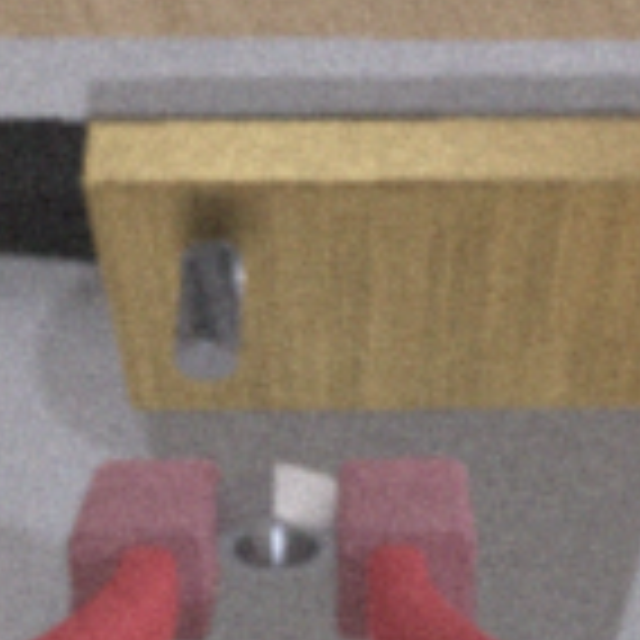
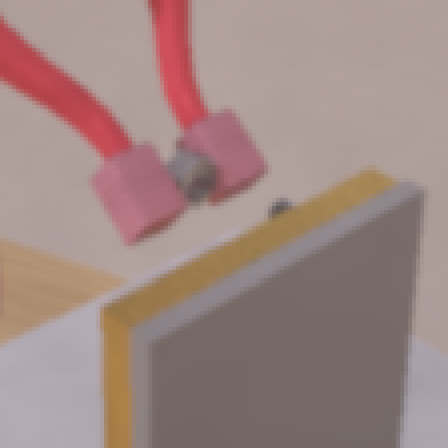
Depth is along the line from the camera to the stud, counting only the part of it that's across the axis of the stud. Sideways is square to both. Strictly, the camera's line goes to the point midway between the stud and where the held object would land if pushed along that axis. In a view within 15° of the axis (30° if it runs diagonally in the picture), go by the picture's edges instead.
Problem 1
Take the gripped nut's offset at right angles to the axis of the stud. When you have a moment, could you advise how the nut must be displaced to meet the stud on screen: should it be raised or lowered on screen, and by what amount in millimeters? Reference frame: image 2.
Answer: Raised, 2.7 mm

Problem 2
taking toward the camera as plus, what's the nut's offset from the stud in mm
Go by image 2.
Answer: +6.5 mm
